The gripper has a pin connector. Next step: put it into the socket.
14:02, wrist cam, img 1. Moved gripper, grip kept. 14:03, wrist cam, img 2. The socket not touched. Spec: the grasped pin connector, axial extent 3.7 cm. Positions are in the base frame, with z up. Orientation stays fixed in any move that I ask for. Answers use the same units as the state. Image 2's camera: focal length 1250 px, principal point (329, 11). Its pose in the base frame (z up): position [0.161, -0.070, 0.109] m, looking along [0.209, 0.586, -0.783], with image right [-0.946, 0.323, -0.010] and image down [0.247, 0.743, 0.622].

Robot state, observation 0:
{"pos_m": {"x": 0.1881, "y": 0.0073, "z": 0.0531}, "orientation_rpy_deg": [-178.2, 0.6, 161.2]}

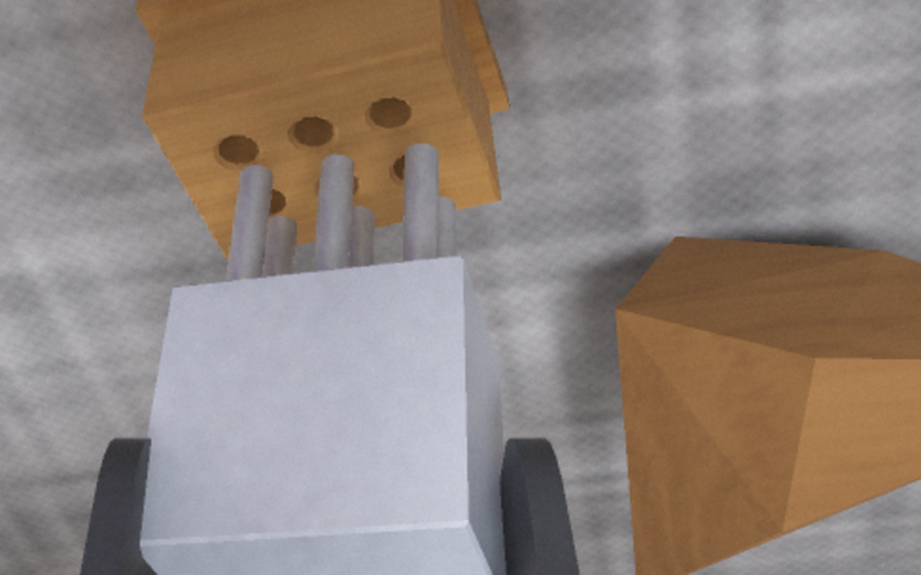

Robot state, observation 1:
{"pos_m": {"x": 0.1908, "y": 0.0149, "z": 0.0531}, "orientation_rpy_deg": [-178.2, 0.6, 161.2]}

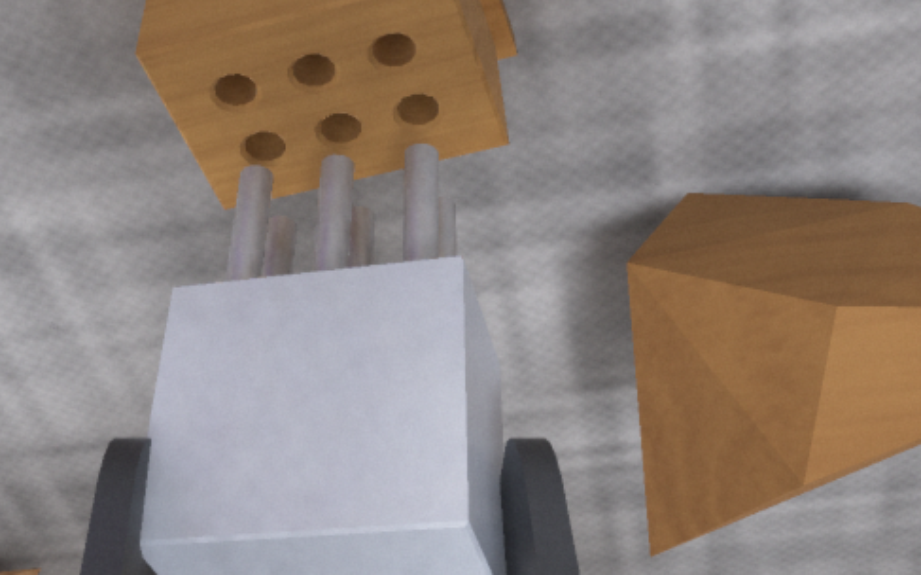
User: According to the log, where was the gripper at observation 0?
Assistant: {"x": 0.1881, "y": 0.0073, "z": 0.0531}
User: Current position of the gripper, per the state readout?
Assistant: {"x": 0.1908, "y": 0.0149, "z": 0.0531}
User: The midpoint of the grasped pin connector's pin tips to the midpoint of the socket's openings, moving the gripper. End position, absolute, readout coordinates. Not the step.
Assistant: {"x": 0.1909, "y": 0.0088, "z": 0.0469}
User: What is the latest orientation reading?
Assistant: [-178.2, 0.6, 161.2]
